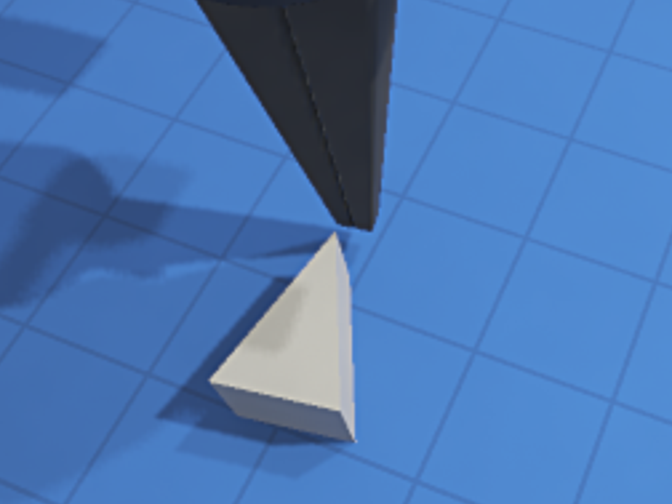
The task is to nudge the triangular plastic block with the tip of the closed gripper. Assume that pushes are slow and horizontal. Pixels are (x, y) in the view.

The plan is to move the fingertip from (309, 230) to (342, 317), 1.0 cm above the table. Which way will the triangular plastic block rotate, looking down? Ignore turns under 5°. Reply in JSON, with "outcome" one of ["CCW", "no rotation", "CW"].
{"outcome": "CW"}
